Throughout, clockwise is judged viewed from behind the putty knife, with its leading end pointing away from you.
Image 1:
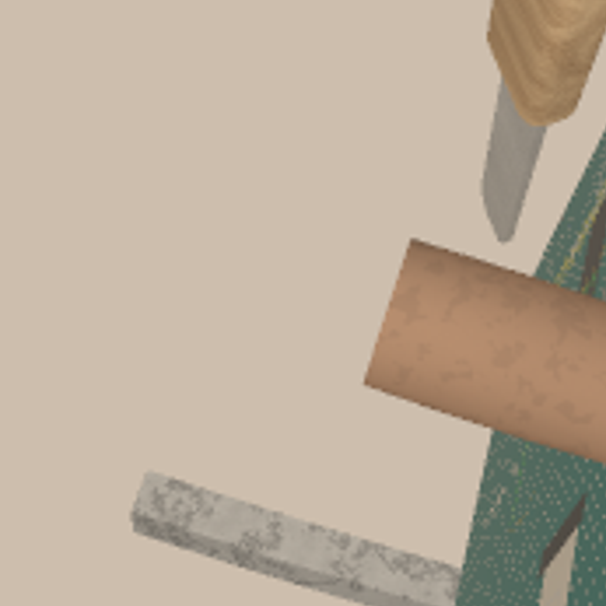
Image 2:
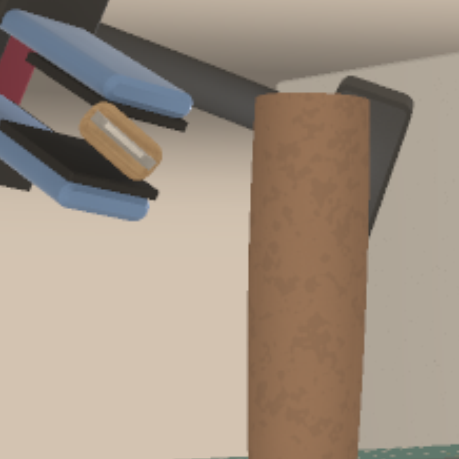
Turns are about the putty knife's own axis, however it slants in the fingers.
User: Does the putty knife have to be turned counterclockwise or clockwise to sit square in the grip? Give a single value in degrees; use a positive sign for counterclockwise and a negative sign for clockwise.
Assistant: -20
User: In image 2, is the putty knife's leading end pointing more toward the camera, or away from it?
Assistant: toward
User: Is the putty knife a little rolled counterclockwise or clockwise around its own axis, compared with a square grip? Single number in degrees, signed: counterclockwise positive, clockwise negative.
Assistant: 20
